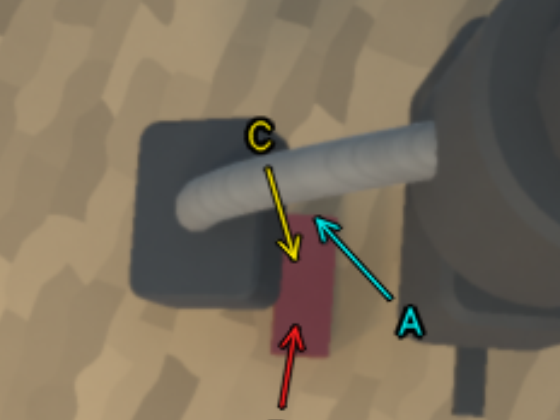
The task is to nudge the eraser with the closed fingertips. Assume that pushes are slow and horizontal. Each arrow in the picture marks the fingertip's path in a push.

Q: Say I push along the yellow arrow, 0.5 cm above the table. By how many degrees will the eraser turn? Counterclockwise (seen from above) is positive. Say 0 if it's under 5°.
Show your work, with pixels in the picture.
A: The push goes from [268, 169] to [294, 258].
In the picture, it goes mostly down.
The center of mass is at [303, 286].
The push's line passes through the center of mass.
Pushing down, through the center of mass, slides it with almost no turn.
Answer: 0
